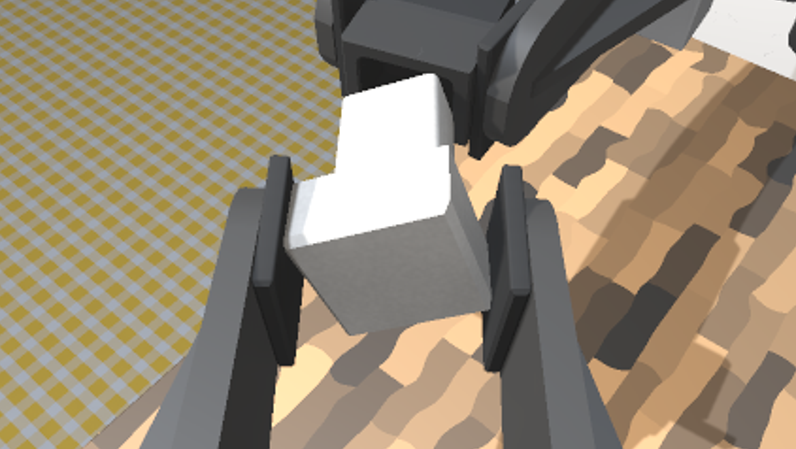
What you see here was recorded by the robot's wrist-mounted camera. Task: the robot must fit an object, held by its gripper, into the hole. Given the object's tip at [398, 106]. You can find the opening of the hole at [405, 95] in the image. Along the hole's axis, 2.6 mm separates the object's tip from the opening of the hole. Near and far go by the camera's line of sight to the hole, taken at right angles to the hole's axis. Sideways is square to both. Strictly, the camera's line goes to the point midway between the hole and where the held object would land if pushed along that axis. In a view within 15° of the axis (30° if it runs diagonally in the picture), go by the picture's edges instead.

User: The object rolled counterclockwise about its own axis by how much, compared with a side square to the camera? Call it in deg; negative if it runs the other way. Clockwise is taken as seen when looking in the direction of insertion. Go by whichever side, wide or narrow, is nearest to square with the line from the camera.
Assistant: +21
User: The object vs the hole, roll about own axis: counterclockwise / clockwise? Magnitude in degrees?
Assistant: 20 degrees counterclockwise
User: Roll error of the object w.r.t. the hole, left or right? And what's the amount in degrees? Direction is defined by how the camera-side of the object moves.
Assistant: 20 degrees left
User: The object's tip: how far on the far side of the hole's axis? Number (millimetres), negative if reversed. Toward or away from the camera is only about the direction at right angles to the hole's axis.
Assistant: 0
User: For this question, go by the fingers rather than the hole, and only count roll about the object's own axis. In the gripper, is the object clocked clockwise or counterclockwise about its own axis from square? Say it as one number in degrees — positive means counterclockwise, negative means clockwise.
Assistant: +21
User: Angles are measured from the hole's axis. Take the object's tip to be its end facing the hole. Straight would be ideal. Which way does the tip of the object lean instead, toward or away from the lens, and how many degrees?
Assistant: Away from the lens, 13°
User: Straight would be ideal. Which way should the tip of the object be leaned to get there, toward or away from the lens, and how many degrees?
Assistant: Toward the lens, 13°
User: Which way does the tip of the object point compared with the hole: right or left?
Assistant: Left
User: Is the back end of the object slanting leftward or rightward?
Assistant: It slants rightward.
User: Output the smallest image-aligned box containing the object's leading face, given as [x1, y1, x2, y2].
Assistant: [349, 74, 446, 135]
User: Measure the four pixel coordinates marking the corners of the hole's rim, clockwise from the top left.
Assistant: [357, 56], [453, 82], [450, 132], [361, 107]
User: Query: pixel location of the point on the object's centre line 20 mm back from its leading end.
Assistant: [395, 202]
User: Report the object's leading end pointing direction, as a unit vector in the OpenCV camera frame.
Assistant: [0.00, -0.78, 0.62]
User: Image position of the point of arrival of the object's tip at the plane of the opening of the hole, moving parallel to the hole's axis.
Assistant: [405, 95]
